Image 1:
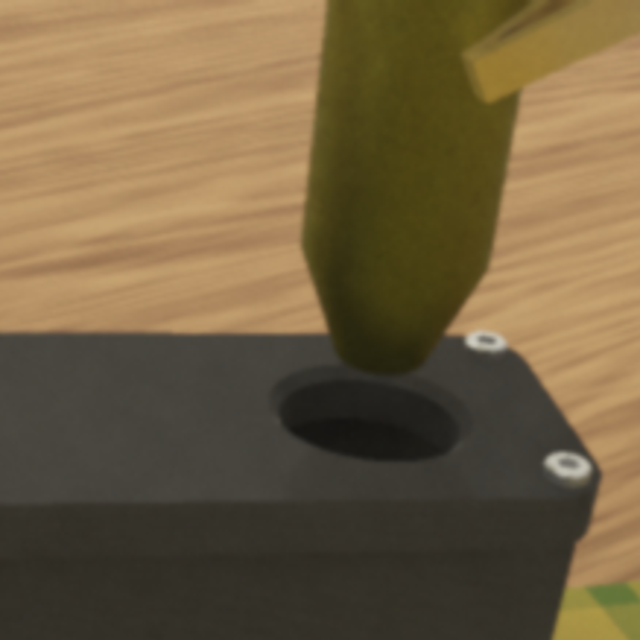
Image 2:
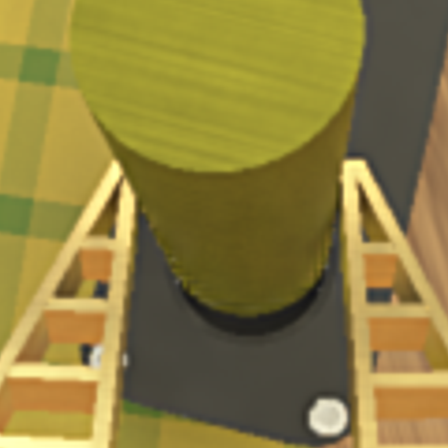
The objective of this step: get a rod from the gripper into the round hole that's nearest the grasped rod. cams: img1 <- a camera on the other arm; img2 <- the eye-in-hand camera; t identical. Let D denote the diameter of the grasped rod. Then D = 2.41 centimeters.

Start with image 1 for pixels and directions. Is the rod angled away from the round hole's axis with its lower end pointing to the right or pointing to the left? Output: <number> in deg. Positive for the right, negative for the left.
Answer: 1
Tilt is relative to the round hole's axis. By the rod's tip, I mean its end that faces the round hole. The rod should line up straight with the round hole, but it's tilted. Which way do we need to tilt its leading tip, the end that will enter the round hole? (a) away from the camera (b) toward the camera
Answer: b
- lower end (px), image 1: (380, 352)
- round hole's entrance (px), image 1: (370, 411)
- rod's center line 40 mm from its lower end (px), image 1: (424, 48)
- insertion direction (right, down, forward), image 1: [-0.09, 0.80, 0.59]
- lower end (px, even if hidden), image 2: (251, 252)
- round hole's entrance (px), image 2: (250, 260)
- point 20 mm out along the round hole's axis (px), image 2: (252, 239)
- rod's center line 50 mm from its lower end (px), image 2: (236, 164)
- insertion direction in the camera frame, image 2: [-0.02, 0.34, 0.94]
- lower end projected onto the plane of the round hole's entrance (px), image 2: (250, 260)
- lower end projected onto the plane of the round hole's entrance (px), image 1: (371, 411)
